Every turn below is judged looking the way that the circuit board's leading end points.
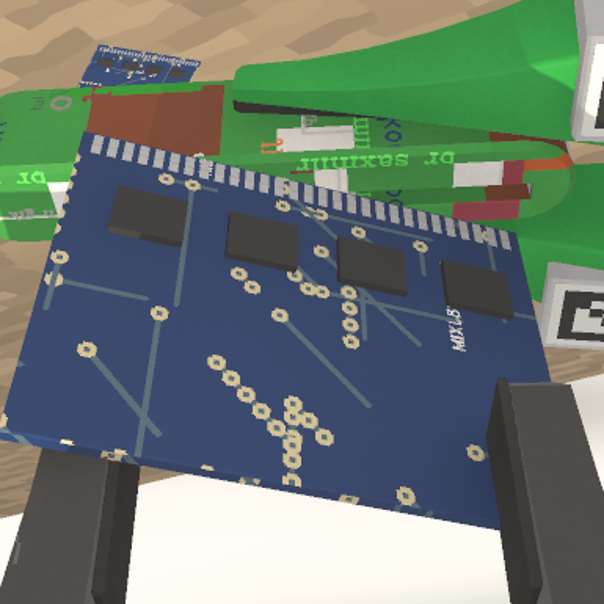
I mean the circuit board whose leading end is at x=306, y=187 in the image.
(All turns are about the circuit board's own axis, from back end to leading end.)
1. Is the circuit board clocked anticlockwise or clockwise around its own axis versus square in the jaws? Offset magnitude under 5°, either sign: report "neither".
Clockwise
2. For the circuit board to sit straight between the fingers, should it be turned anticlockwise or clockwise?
Anticlockwise
